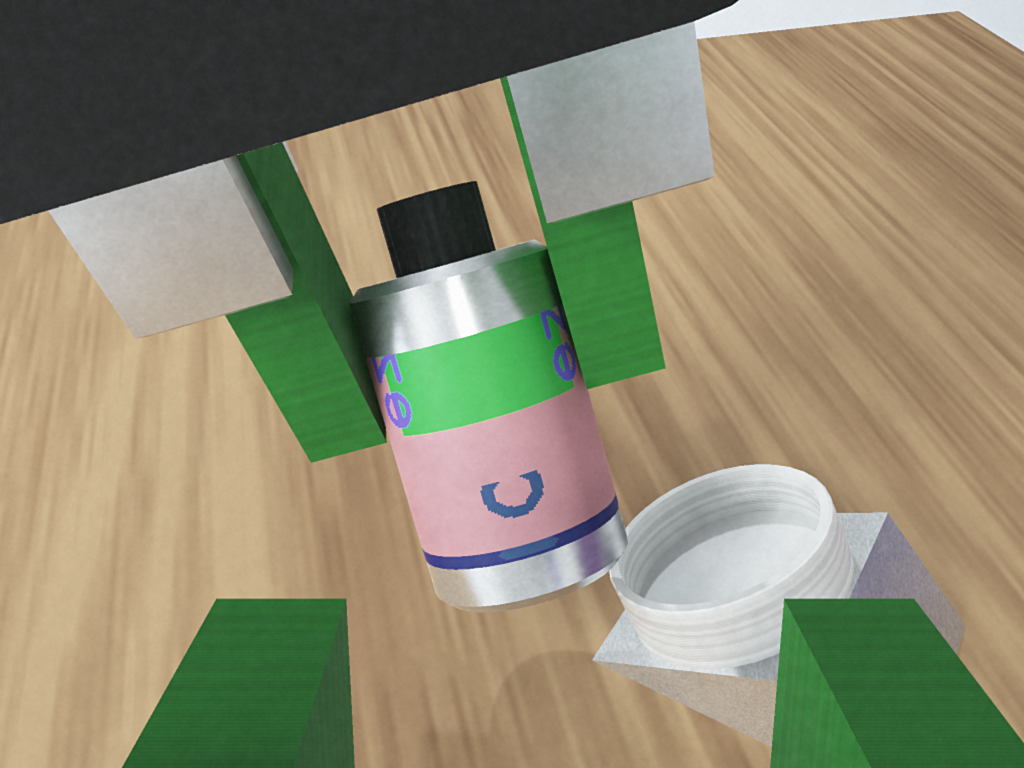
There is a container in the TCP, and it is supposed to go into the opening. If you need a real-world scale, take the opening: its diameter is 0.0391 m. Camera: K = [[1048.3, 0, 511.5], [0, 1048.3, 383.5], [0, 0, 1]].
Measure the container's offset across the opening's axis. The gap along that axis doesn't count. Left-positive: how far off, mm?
33.0 mm
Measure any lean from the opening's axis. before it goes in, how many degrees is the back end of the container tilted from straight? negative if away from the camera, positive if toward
-14°
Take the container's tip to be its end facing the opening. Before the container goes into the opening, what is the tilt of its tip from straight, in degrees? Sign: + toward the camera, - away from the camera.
+14°
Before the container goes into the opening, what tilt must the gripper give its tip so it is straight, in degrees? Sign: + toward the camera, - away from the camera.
-14°
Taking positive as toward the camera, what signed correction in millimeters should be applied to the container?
-5.5 mm
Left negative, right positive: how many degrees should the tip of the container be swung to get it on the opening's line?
10°
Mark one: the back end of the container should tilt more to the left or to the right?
left
